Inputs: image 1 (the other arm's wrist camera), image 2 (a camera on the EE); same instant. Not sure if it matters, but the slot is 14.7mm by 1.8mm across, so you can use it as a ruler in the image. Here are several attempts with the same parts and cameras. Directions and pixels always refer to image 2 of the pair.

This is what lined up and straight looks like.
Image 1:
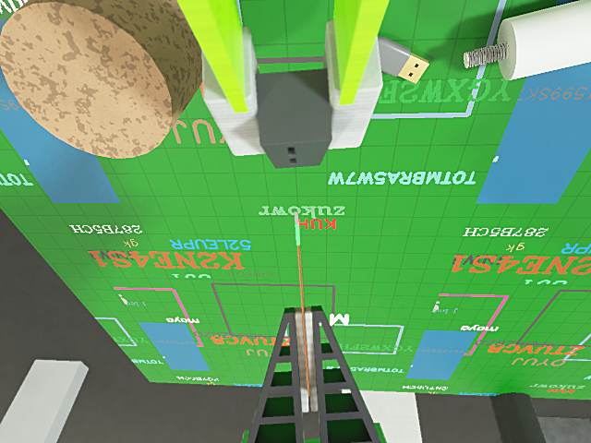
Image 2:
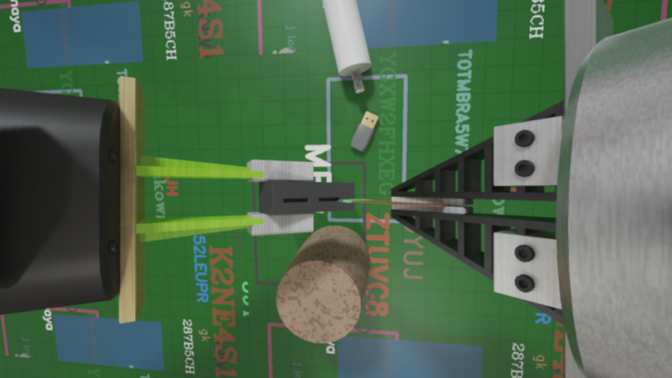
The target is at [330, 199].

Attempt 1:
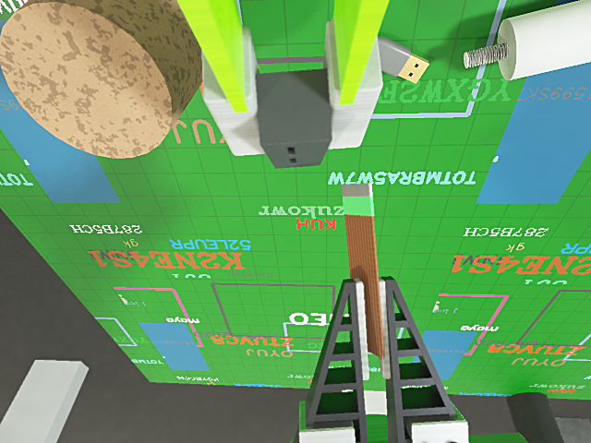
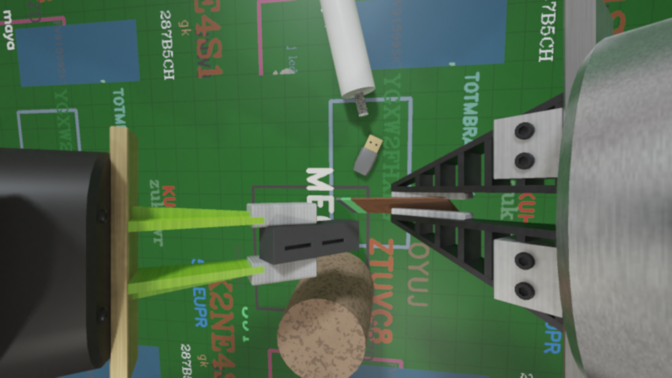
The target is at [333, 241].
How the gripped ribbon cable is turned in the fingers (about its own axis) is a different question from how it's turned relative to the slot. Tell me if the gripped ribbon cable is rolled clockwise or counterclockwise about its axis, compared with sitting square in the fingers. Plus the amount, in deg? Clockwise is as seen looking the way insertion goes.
Clockwise, 30°
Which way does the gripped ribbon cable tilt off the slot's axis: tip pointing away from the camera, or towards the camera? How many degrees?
Towards, 5°
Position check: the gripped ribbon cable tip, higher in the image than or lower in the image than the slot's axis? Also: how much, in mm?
Higher, 19 mm
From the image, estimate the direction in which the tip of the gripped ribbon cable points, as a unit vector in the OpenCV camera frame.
[-0.69, 0.04, 0.73]

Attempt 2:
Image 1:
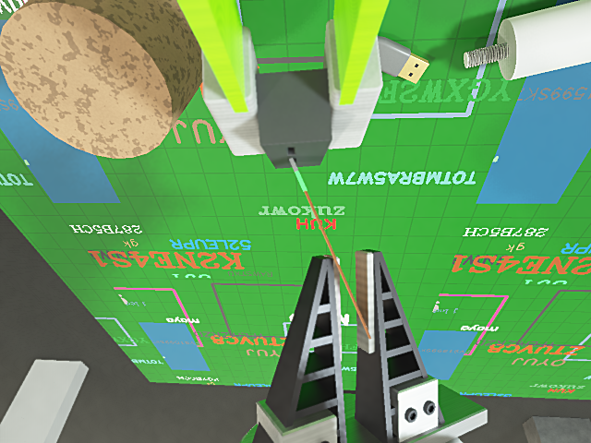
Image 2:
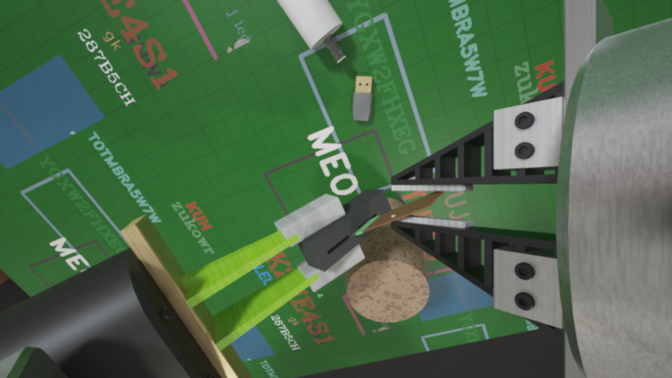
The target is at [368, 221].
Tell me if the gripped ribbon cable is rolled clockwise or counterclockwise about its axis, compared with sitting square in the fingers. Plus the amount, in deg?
Counterclockwise, 32°
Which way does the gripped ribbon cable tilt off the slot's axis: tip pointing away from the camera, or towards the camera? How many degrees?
Away, 12°
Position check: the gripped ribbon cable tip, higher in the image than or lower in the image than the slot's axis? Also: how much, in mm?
Lower, 4 mm
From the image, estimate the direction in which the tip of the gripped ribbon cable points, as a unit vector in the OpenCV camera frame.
[-0.41, 0.31, 0.86]

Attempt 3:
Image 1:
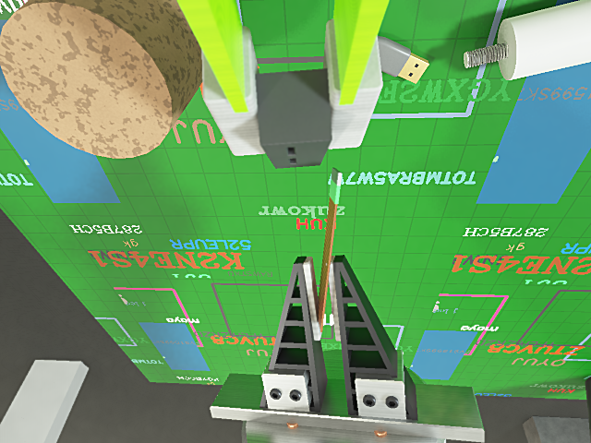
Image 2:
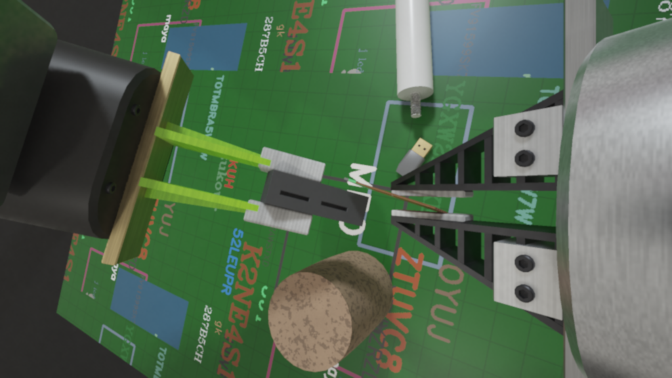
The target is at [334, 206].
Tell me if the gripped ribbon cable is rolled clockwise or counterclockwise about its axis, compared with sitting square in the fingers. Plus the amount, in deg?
Clockwise, 17°
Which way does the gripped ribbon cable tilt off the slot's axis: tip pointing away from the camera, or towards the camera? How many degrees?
Towards, 11°
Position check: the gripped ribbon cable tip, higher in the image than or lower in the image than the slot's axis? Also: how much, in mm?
Higher, 13 mm
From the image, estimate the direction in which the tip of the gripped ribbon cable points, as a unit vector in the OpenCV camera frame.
[-0.53, -0.21, 0.82]
